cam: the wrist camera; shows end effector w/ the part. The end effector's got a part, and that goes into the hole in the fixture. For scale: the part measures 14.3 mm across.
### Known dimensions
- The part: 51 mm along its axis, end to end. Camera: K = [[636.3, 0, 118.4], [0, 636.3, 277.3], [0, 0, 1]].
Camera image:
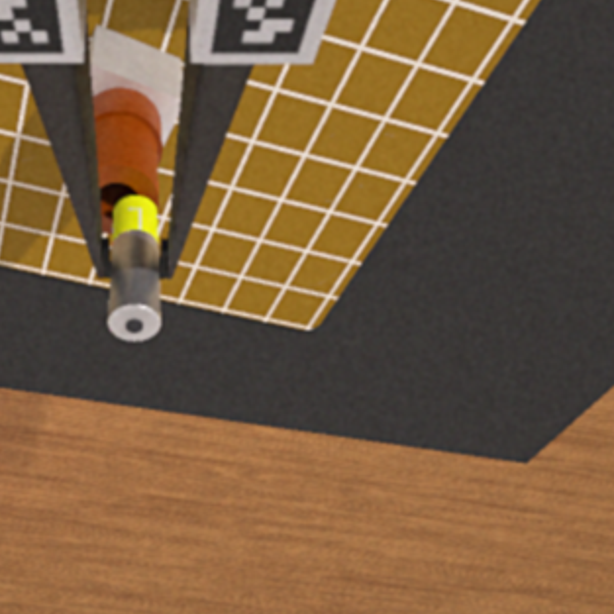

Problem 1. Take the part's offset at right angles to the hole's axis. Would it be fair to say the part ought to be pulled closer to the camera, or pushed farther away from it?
pulled

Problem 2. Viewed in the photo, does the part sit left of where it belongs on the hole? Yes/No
No

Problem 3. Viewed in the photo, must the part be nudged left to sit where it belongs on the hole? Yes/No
Yes

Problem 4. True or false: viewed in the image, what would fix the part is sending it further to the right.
False

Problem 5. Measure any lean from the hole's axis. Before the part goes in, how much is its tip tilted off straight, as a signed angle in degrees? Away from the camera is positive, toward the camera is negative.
-2°

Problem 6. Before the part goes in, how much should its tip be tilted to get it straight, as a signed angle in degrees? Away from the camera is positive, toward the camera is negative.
+2°
